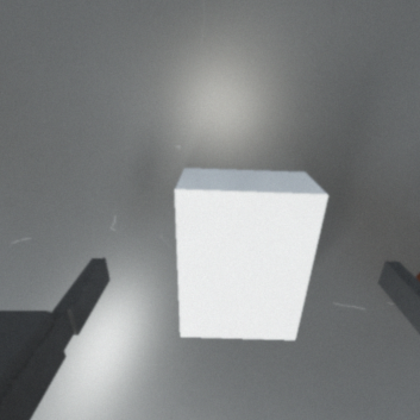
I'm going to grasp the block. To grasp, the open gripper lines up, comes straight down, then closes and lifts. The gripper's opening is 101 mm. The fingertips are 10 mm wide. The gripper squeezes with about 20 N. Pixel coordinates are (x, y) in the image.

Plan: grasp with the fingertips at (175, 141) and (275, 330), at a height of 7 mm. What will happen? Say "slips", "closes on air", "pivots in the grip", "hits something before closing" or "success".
success
